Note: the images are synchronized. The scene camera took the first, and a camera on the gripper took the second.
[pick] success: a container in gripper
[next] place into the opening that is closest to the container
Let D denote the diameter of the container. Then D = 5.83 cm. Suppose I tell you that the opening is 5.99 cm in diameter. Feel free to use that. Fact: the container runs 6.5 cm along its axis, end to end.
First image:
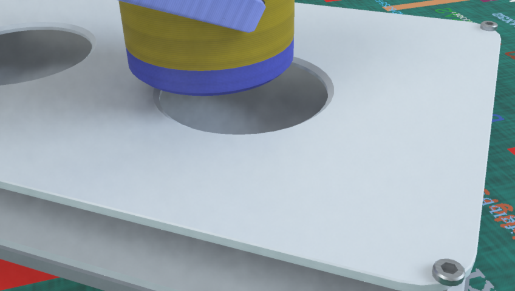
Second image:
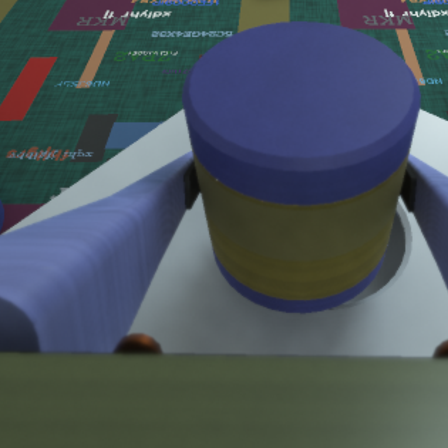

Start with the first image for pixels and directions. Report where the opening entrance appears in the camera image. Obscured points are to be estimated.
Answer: (243, 87)
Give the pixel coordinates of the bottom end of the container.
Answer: (211, 60)
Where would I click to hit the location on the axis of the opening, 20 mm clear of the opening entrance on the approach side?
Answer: (241, 34)
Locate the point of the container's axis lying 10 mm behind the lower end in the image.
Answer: (209, 33)
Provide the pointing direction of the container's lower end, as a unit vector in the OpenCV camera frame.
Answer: [0.02, 0.84, 0.54]
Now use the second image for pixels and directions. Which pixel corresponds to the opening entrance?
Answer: (323, 228)
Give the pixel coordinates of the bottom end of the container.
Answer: (299, 236)
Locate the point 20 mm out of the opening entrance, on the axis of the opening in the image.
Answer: (326, 192)
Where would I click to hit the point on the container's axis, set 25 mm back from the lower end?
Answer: (300, 187)
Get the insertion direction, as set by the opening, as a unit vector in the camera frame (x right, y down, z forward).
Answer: [-0.01, 0.70, 0.72]
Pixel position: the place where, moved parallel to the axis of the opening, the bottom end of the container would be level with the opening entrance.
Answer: (299, 249)
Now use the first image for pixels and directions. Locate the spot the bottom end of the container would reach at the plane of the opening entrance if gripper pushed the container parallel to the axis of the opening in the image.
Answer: (213, 80)
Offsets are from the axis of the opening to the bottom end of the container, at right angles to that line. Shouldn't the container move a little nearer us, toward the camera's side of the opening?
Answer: Yes
